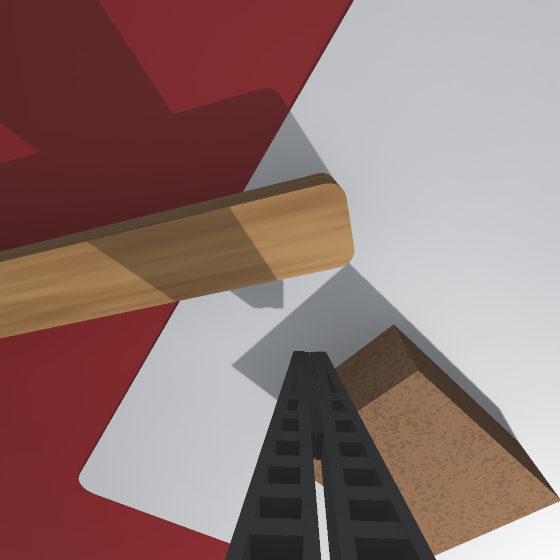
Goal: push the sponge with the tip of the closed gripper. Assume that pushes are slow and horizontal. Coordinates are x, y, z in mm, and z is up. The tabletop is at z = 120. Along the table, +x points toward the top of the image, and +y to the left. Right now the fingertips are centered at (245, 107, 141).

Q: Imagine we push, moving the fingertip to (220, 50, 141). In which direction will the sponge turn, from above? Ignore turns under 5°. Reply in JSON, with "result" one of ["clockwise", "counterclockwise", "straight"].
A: {"result": "clockwise"}

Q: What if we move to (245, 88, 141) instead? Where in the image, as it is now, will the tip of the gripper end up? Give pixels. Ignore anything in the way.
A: (355, 364)

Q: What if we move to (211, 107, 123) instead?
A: (304, 392)

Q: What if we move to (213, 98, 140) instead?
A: (325, 418)

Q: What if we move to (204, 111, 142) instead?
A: (296, 434)

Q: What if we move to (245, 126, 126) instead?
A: (265, 341)
